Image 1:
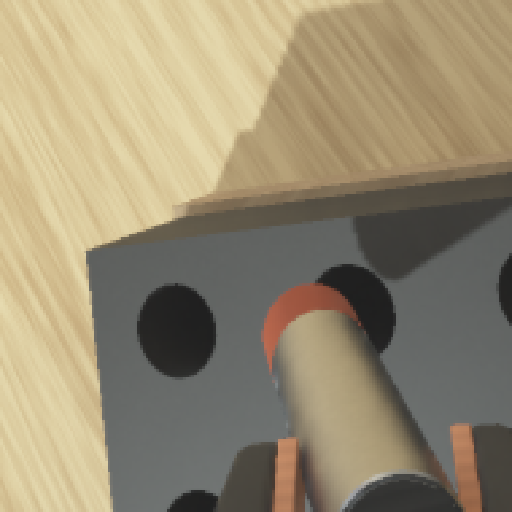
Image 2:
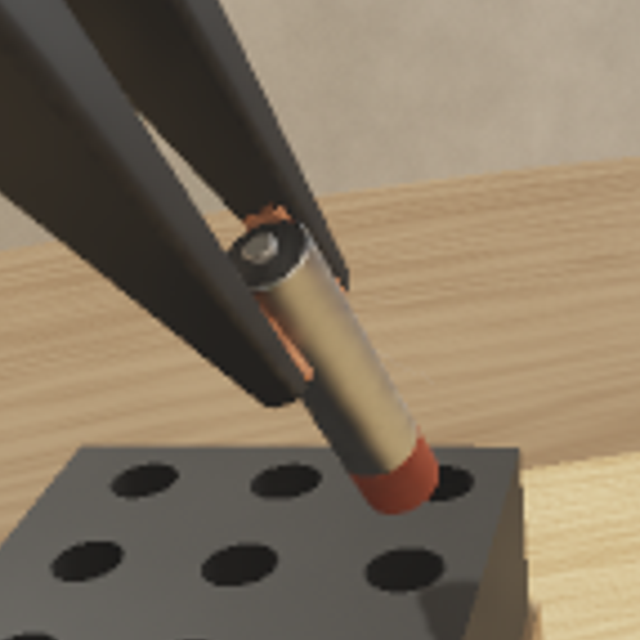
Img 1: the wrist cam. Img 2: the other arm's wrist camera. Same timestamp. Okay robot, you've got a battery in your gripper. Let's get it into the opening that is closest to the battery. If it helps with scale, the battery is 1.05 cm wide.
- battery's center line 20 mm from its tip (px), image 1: [342, 409]
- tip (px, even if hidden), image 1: [310, 333]
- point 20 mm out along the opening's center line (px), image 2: [389, 436]
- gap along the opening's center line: 13.3 mm
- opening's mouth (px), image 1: [351, 313]
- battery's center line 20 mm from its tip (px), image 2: [345, 388]
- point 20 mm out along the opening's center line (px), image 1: [293, 358]
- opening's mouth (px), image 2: [404, 569]

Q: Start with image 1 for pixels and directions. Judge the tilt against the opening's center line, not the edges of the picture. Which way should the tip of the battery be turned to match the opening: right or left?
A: Right
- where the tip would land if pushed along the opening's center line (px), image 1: [347, 305]
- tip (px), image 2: [401, 481]

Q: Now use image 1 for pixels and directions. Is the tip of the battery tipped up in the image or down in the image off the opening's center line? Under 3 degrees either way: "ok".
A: up

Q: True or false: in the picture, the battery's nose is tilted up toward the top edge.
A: True
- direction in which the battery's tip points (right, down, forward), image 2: [0.34, 0.46, 0.82]
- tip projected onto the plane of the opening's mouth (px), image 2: [411, 568]
